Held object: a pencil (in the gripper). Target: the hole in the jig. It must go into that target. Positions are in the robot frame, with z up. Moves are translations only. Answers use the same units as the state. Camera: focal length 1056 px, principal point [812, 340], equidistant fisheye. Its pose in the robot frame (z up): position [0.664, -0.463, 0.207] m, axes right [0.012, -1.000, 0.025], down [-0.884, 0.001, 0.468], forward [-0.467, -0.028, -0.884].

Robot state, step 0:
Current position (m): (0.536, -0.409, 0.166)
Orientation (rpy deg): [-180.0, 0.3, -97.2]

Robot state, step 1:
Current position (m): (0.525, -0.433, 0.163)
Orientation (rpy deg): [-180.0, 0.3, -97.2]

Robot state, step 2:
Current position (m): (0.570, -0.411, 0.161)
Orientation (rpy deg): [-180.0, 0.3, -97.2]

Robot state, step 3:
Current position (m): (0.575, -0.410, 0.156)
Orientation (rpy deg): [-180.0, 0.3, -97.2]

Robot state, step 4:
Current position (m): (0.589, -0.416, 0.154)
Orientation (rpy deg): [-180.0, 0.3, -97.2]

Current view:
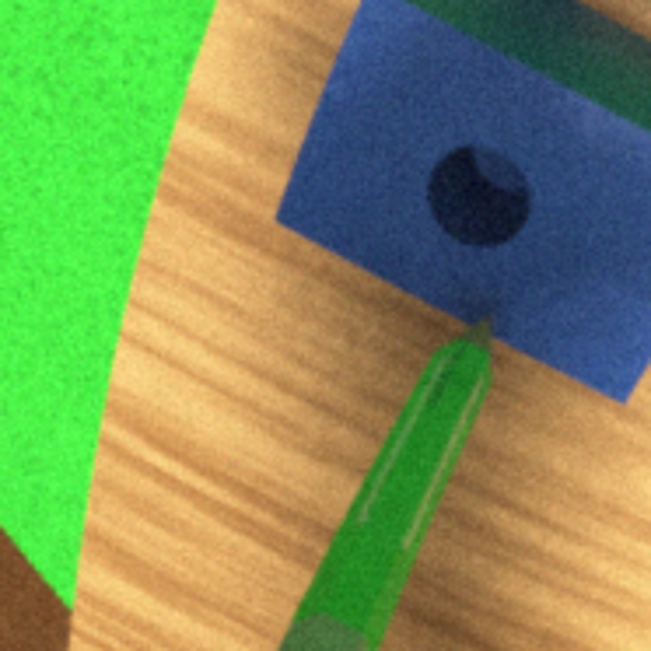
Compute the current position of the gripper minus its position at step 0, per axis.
(0.053, -0.007, -0.012)
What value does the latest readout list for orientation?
[-180.0, 0.3, -97.2]
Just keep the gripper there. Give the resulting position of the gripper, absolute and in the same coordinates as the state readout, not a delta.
(0.589, -0.416, 0.154)
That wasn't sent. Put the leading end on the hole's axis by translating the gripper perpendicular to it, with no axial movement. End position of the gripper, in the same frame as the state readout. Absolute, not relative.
(0.608, -0.415, 0.154)
